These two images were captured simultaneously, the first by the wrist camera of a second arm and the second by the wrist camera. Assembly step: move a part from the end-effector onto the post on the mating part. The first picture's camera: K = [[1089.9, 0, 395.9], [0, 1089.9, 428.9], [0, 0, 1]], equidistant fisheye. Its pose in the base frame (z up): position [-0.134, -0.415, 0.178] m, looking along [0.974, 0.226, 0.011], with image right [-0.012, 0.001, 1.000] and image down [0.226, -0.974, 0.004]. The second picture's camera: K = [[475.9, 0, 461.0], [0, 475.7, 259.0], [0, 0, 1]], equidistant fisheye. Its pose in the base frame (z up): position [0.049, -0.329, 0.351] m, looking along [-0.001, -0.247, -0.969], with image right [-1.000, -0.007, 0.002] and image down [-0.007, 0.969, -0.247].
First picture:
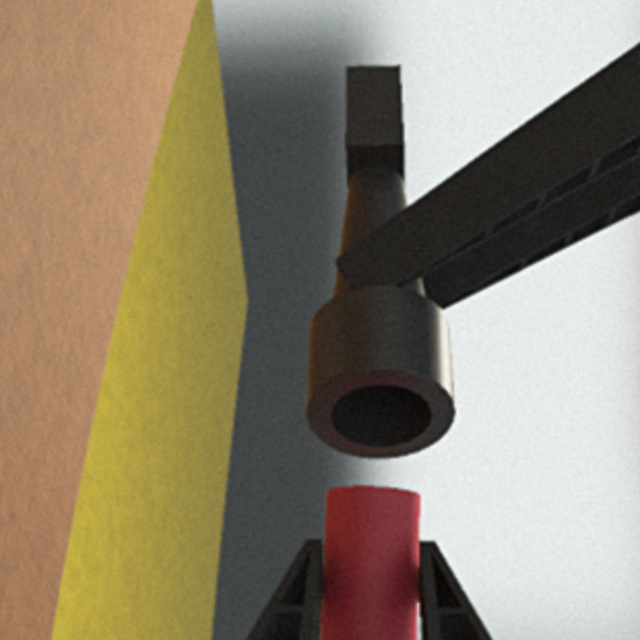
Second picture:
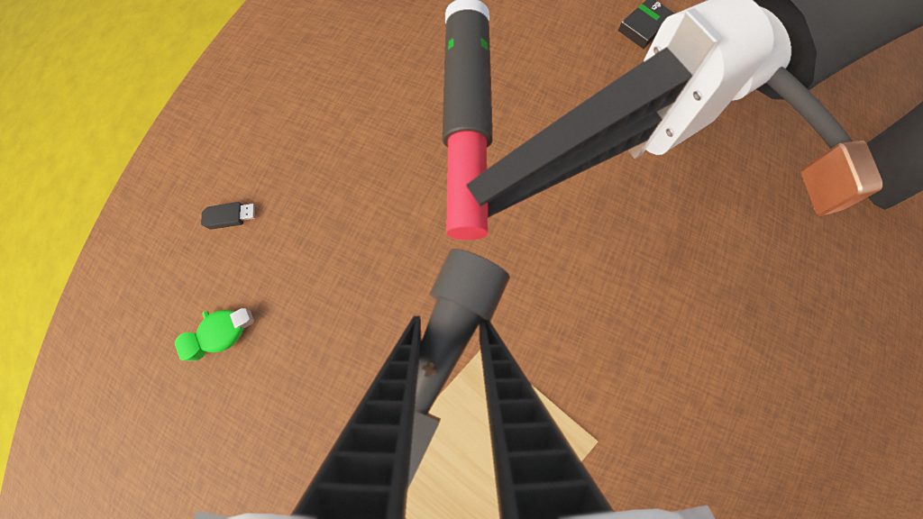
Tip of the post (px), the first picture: (374, 493)
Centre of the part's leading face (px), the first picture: (381, 416)
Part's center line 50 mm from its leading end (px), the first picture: (377, 216)
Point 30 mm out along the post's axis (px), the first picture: (380, 324)
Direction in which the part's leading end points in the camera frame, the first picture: [0.03, 0.80, -0.60]
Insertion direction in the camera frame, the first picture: [-0.03, 0.97, -0.23]
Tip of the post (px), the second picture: (467, 233)
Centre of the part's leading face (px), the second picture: (480, 263)
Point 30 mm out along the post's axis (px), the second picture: (467, 310)
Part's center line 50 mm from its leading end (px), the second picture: (423, 385)
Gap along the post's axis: 12.2 mm
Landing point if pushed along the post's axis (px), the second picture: (479, 233)
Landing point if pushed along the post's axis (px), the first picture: (378, 489)
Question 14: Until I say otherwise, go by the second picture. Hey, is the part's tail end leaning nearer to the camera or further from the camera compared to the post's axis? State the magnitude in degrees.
Further, 3°
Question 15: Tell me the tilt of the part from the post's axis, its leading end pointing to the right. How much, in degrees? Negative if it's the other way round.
24
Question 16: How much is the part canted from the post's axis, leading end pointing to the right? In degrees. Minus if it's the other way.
24
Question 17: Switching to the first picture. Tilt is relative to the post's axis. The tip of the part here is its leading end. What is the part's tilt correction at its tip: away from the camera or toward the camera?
The tip needs 24° away from the camera.
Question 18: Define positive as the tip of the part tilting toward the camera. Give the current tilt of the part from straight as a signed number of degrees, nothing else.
24
